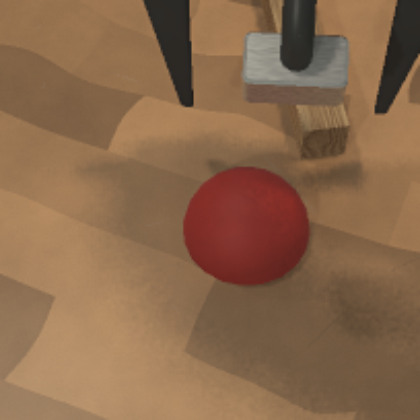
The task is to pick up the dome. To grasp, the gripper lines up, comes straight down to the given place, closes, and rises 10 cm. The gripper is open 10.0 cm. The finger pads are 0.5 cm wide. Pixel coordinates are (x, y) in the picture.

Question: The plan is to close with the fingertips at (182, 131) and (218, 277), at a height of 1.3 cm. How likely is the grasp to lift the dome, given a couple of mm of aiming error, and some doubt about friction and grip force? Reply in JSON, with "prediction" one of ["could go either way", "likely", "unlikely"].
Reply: {"prediction": "unlikely"}
